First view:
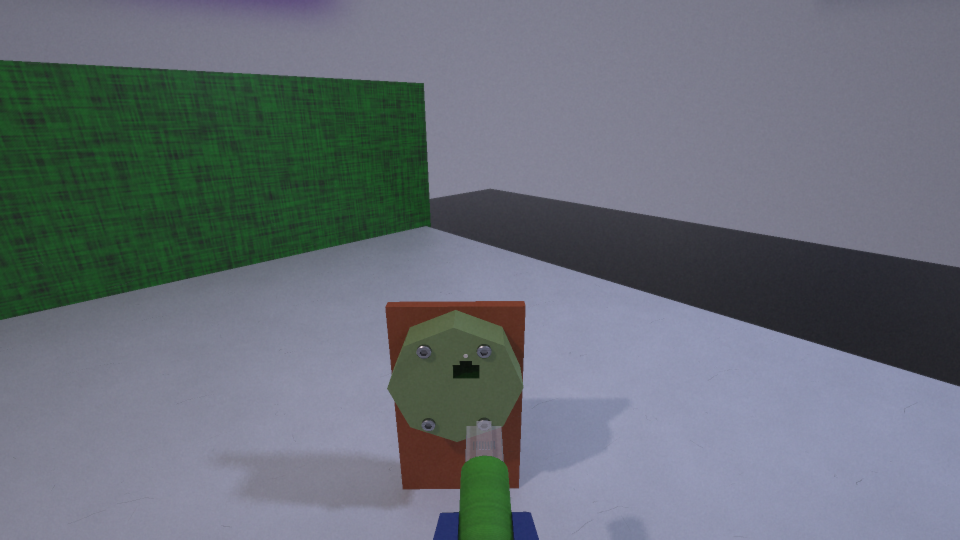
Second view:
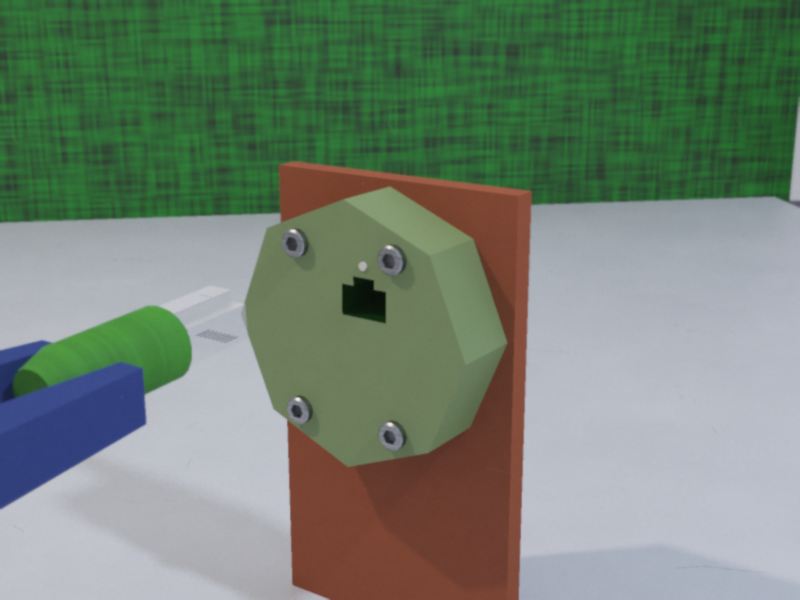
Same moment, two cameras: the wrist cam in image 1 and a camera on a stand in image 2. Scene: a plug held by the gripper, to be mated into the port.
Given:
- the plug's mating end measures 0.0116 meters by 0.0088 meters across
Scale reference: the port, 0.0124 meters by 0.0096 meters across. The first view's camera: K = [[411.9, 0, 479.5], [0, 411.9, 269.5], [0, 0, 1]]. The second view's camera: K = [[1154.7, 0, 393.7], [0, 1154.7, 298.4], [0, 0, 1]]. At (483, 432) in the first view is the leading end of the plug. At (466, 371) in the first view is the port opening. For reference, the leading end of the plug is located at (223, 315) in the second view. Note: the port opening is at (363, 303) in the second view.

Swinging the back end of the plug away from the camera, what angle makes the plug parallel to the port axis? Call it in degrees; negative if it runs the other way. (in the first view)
-3
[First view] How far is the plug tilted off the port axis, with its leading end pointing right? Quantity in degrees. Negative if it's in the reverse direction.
0
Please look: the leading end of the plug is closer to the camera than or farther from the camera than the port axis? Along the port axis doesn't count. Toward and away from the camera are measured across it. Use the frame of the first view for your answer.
Closer
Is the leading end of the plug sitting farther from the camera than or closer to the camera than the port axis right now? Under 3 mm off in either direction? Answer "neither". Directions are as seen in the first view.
Closer
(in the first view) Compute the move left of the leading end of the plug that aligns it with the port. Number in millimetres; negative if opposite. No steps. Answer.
7
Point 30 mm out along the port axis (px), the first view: (464, 415)
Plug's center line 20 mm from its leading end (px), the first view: (484, 485)
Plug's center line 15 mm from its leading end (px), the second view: (164, 341)
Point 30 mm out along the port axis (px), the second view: (276, 338)
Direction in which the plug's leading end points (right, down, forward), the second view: [0.57, -0.29, 0.77]
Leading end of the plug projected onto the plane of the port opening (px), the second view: (391, 255)
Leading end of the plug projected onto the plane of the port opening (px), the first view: (482, 348)
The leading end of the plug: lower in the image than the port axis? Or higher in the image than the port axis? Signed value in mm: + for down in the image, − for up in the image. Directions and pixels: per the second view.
-8
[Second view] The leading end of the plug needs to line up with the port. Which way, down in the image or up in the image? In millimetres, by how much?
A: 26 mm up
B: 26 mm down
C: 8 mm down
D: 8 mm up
C
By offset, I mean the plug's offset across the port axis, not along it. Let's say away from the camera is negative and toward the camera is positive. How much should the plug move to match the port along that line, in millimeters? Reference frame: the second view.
-12 mm
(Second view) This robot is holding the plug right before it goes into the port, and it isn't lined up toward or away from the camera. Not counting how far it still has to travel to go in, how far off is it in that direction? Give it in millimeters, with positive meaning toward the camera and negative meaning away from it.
+12 mm
